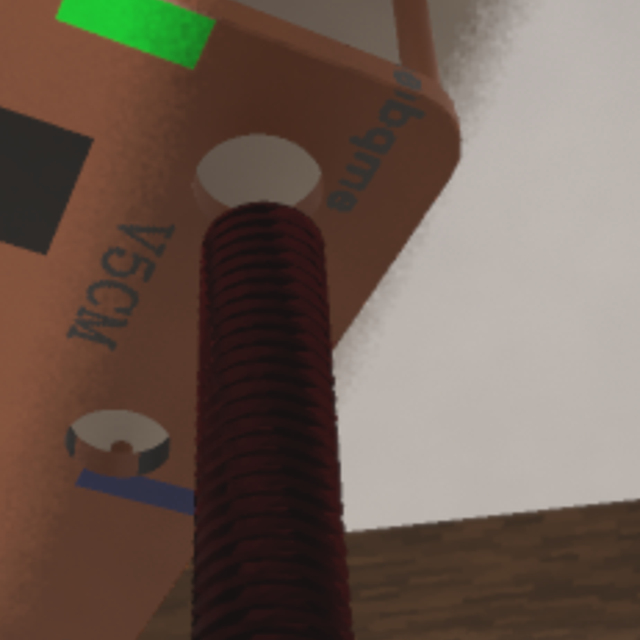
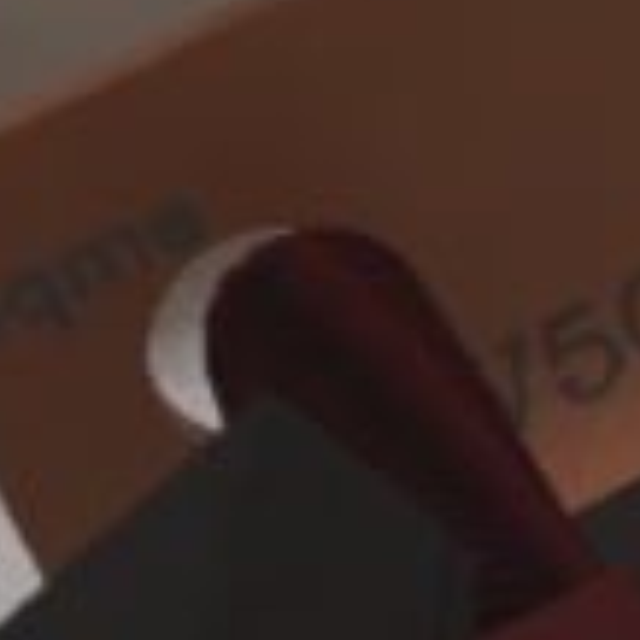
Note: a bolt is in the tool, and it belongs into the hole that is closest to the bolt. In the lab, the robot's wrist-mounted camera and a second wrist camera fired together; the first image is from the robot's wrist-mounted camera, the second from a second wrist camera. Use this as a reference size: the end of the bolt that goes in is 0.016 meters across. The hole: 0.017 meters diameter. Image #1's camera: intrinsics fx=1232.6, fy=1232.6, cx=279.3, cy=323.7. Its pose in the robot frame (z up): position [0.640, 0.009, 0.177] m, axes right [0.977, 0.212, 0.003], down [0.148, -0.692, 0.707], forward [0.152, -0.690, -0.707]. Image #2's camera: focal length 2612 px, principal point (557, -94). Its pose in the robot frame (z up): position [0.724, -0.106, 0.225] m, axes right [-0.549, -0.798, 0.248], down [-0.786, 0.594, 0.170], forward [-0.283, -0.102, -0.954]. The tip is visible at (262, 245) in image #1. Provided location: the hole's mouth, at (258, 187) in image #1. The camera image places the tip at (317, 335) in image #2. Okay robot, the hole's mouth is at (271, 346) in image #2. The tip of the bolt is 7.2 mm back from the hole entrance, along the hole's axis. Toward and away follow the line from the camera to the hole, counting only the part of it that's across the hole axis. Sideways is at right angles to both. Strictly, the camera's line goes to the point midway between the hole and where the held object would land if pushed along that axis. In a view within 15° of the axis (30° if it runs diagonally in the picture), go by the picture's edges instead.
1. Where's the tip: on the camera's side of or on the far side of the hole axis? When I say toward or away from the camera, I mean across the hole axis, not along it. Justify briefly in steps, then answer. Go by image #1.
Image #1: tip at (262, 245), hole at (258, 187)
Image #2: tip at (317, 335), hole at (271, 346)
Let g be the gap along the axis, d the offset away from image #1's camera, and s the offset to the right in image #1
s ≈ 0.6 mm
In image #1 it looks 7.3 mm out along the axis: 0.62 g + 0.78 d = 7.3
In image #2 it looks 3.1 mm across the axis (right is positive): 0.91 d - 0.42 s = 3.1
Solving: g = 7.1 mm, d = 3.7 mm
Final answer: far side

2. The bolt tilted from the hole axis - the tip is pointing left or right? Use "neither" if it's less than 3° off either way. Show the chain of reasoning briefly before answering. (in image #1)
Tip at (262, 245)
50 mm back along its center line: (270, 580)
If it were straight, that would be at (259, 580)
The difference has a component of 11.6 px right
At about 10.11 px/mm, that's 11.6 / 10.11 = 1.1 mm
Its back end leans asin(1.1 / 50) = 1° that way, so its tip points left
Final answer: neither
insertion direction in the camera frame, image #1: [0.00, -0.71, 0.71]
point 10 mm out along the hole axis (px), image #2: (293, 396)
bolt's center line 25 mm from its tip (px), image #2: (379, 470)
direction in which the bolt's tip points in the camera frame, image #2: [-0.23, -0.15, 0.96]
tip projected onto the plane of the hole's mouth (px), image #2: (300, 301)
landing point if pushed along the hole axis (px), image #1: (263, 209)
